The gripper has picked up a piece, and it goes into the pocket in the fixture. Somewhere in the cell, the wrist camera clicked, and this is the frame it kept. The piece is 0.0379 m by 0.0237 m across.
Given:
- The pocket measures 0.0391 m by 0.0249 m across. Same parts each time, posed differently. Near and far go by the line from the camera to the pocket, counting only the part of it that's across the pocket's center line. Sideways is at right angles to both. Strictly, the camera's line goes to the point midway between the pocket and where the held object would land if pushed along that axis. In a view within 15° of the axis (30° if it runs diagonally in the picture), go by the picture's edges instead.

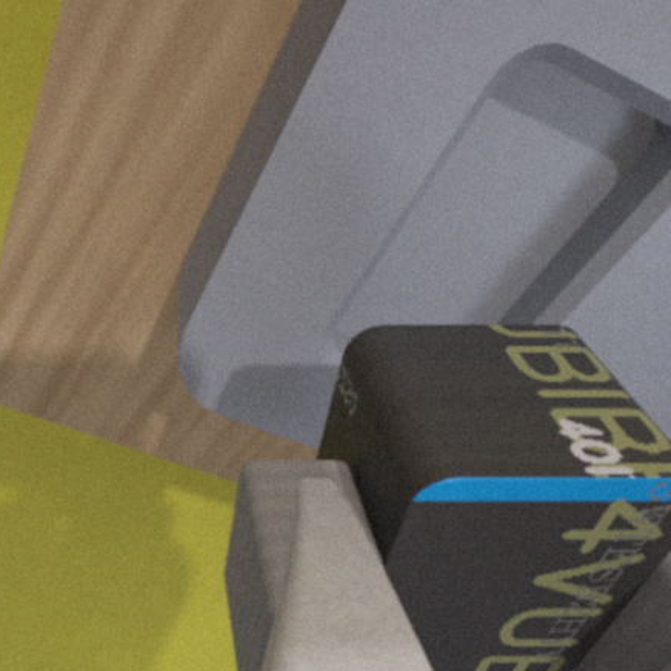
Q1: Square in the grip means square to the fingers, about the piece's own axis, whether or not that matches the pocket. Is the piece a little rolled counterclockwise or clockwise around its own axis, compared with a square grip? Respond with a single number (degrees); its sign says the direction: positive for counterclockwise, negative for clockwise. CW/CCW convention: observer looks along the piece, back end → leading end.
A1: 0
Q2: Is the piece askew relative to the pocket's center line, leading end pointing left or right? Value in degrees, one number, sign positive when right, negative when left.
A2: -4
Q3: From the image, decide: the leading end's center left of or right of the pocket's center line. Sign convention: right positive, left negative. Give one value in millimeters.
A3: -17.3
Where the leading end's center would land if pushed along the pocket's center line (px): [371, 348]

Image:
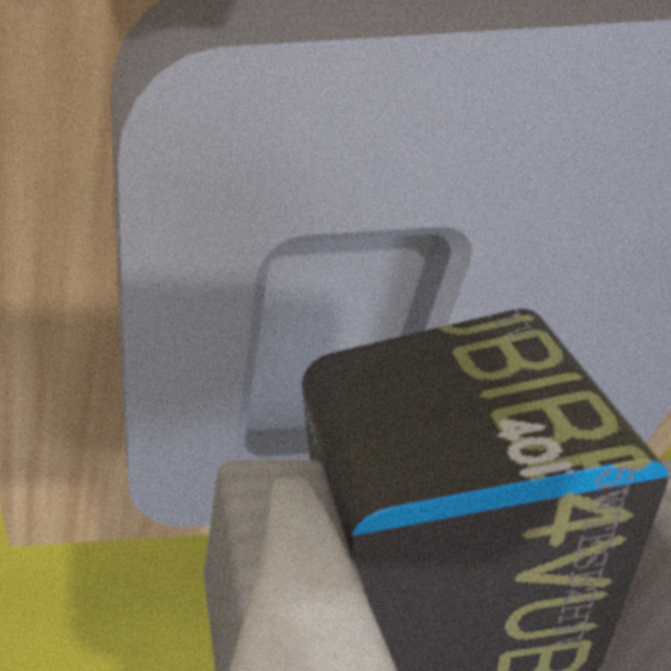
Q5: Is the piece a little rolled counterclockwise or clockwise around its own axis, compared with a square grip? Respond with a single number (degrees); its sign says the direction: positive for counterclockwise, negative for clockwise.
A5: 16
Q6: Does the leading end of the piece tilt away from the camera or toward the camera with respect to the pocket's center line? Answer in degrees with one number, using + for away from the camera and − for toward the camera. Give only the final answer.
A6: 6
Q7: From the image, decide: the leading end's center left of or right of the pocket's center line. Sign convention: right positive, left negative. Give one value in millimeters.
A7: 3.9
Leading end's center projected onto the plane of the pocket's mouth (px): [351, 324]

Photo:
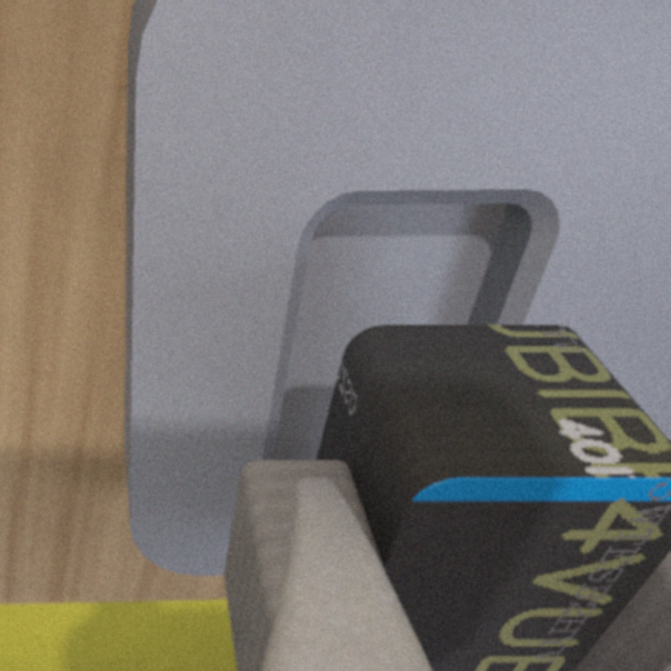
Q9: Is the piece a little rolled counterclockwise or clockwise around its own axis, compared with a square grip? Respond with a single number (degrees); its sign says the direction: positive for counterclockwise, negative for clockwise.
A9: 0
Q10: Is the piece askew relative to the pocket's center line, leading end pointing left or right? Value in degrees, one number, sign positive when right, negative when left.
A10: 3
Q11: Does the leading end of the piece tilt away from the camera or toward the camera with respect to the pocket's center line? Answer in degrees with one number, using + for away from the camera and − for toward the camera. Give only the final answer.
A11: -2
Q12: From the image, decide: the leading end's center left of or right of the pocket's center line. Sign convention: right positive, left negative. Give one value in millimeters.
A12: -3.4
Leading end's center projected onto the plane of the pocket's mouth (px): [379, 413]

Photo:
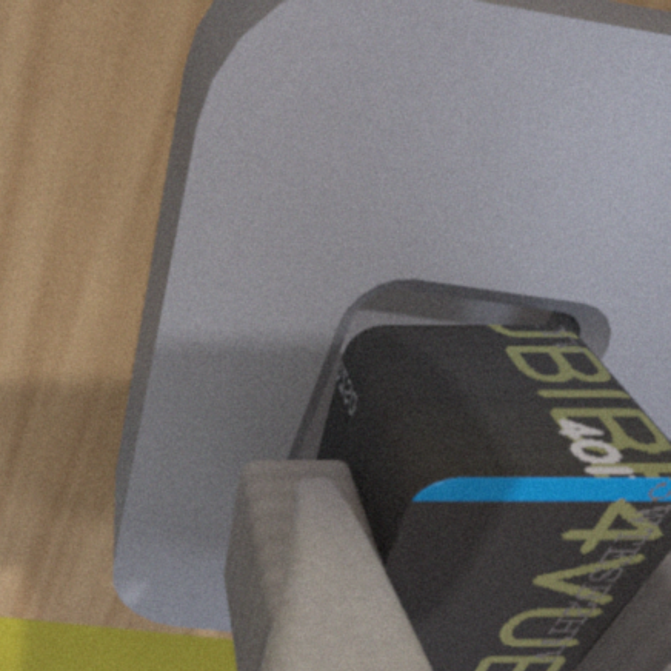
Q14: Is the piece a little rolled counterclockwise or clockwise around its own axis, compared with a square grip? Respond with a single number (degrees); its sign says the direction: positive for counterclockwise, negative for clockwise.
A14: 0
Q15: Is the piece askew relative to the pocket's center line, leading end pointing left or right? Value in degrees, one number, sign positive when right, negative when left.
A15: 0
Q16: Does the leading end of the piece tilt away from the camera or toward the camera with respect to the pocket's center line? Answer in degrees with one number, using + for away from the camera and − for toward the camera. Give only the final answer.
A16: -1
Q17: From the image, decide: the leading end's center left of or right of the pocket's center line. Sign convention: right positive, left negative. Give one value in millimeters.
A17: 0.1
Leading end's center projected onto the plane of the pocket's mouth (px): [408, 462]

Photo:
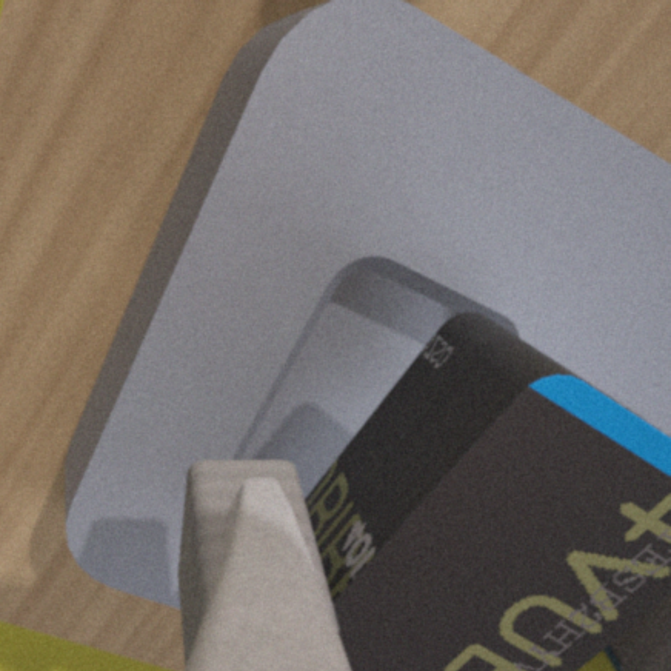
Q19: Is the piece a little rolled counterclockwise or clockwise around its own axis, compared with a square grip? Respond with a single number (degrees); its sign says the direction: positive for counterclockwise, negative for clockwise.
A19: -29
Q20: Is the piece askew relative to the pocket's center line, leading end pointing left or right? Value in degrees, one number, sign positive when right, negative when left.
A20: 6
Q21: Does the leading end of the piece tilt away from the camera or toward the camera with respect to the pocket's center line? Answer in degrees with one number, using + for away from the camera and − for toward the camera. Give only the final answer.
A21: 9
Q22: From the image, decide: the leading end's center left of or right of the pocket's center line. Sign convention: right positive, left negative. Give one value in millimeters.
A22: 2.3
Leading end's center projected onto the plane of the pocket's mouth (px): [379, 440]

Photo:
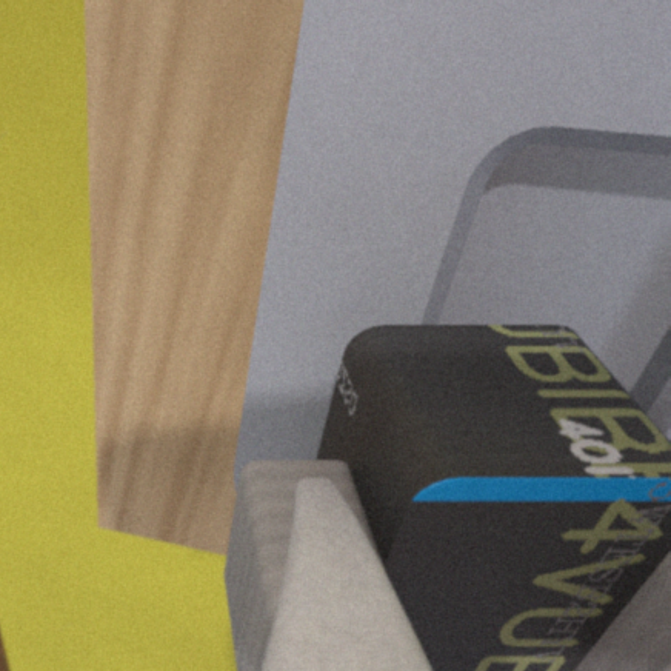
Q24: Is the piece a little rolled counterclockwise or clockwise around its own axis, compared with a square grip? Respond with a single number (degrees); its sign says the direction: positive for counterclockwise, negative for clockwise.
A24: 0
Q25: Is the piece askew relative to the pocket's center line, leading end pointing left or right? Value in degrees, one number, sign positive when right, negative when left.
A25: -16
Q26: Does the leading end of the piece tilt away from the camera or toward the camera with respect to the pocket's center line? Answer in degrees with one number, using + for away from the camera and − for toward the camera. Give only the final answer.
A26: -7
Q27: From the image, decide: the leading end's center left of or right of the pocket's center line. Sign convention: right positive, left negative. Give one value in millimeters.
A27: -14.9
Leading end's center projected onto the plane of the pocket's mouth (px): [414, 434]

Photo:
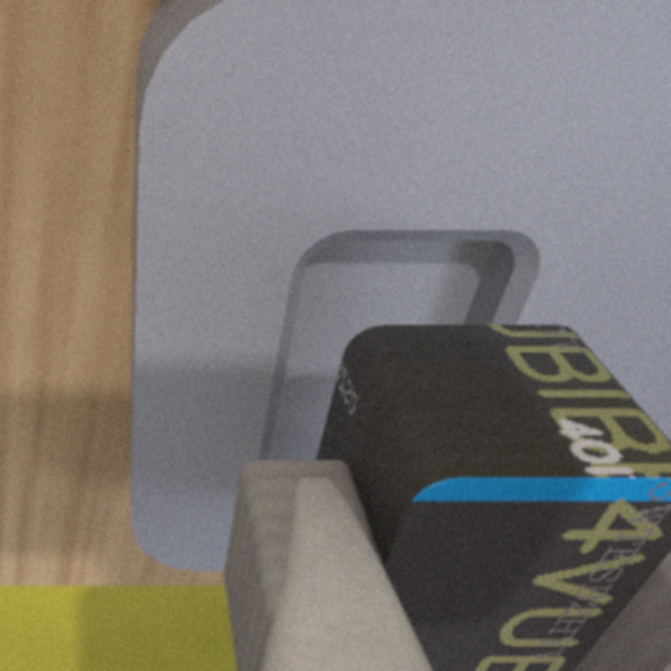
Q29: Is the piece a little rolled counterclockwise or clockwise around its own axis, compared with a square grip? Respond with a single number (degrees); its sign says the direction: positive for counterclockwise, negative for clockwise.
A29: 0
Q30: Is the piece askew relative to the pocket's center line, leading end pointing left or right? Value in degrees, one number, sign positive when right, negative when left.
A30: 0
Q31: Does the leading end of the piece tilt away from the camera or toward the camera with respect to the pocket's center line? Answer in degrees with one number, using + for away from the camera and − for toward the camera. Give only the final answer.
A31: 0
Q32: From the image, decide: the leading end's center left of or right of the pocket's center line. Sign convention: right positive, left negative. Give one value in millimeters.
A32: 0.0
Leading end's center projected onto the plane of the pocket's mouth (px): [378, 394]

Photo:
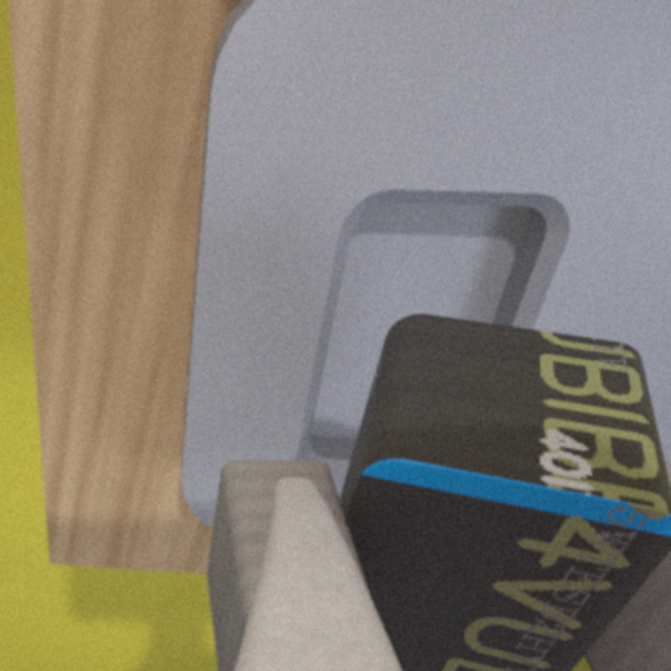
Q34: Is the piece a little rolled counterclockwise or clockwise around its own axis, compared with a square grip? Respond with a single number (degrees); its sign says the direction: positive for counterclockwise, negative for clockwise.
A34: 2
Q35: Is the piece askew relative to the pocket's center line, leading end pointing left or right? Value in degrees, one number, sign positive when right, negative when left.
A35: 17
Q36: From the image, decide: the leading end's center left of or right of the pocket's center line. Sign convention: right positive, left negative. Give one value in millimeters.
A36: -2.4
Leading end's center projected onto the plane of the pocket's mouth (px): [404, 368]
